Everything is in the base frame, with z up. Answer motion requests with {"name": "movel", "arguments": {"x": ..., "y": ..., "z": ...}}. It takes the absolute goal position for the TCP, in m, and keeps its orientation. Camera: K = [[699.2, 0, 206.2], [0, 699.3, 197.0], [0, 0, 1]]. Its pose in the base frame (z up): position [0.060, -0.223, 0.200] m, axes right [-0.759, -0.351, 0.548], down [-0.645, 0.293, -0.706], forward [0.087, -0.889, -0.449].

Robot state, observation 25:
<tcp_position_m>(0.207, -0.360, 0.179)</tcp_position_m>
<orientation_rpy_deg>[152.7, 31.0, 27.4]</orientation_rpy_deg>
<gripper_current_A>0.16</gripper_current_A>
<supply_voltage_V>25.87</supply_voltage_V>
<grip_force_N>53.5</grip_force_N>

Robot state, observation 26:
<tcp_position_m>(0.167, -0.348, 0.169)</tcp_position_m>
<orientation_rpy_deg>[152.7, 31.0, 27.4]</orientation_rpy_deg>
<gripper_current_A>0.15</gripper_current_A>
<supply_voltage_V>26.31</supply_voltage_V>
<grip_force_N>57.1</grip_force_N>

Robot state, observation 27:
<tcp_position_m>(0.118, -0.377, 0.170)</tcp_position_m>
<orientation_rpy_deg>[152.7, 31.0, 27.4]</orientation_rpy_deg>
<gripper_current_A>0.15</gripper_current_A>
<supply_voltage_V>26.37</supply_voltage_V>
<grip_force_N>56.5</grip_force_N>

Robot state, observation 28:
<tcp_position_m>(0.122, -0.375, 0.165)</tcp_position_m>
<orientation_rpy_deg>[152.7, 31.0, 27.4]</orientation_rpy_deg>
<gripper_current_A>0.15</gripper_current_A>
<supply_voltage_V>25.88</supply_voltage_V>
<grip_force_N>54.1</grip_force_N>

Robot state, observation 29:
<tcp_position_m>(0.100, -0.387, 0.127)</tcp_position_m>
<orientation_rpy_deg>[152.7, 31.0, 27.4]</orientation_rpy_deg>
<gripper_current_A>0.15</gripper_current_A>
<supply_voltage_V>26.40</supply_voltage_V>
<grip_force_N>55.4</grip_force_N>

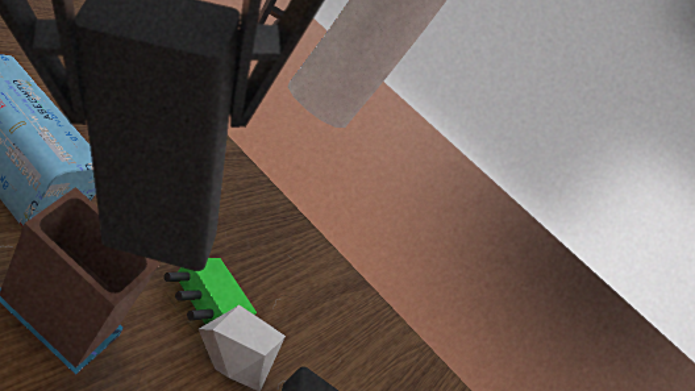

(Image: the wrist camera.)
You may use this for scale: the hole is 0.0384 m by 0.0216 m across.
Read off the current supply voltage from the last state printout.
26.40 V

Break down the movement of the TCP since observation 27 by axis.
(-0.018, -0.010, -0.043)

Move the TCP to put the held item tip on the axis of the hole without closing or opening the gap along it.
{"name": "movel", "arguments": {"x": 0.119, "y": -0.387, "z": 0.127}}
